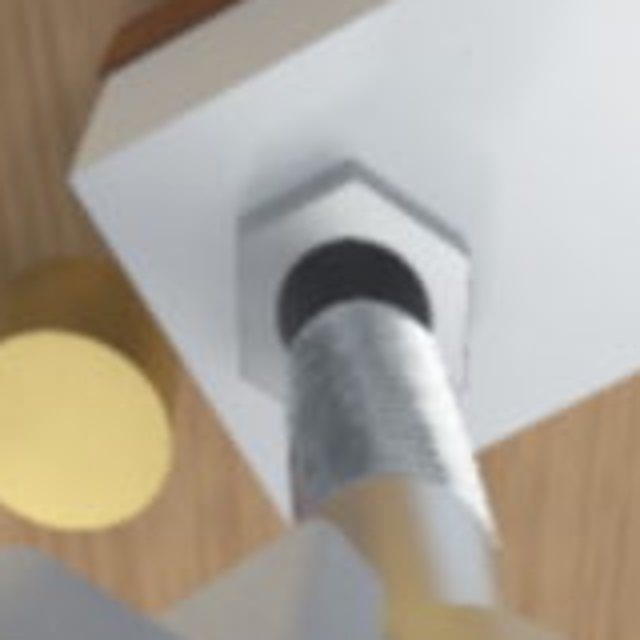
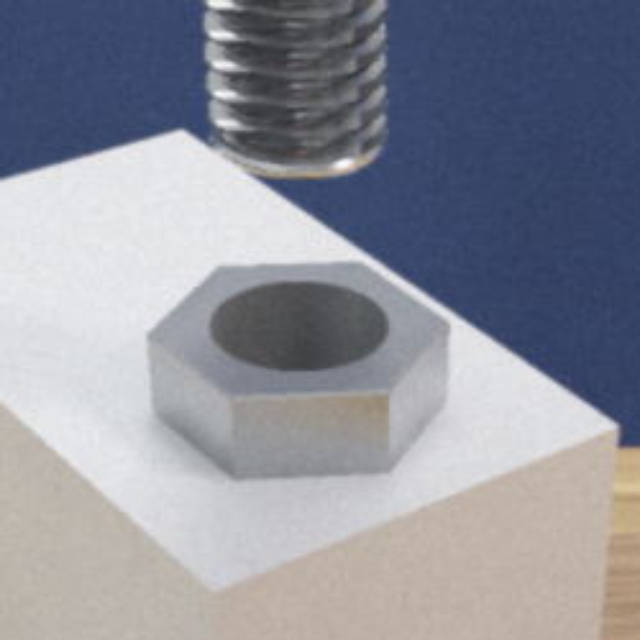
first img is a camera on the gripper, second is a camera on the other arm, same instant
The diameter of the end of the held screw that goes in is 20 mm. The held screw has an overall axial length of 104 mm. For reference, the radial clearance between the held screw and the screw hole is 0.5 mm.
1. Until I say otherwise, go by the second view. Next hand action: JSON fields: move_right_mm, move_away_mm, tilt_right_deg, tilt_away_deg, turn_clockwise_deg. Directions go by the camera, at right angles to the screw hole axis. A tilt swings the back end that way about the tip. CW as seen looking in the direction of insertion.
{"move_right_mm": -0.4, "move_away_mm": 0.0, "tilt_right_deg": 0, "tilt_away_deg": 0, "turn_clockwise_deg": 0}

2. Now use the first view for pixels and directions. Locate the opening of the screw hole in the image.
(355, 319)

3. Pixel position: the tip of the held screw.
(365, 381)

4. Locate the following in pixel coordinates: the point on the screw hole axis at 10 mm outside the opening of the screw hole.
(359, 343)

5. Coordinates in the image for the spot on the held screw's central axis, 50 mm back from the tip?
(396, 561)

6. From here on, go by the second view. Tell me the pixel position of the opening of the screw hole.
(299, 324)

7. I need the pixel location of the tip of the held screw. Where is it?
(298, 141)

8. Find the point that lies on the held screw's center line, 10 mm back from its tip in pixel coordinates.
(296, 53)

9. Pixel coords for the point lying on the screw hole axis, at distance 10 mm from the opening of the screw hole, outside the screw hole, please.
(297, 246)

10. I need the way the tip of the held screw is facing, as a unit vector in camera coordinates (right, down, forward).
[-0.04, 0.75, 0.66]

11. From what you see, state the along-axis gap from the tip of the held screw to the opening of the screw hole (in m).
0.0226 m

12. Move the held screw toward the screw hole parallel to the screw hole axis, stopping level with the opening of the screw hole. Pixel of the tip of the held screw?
(303, 324)

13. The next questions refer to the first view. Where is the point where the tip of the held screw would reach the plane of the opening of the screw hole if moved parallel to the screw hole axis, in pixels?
(355, 322)
